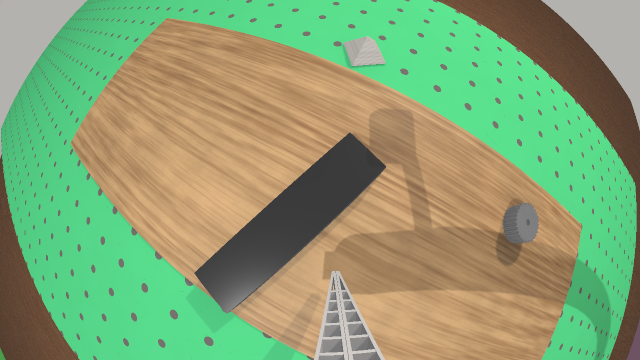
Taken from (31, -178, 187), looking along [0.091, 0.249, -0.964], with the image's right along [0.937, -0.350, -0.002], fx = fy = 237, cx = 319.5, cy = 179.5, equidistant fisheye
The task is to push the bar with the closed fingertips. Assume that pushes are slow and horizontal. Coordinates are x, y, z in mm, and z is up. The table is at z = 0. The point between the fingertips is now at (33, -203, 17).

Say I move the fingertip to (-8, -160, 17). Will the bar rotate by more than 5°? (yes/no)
yes

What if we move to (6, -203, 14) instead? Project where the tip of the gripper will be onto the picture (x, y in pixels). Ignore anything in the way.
(300, 286)

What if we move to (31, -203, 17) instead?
(333, 275)
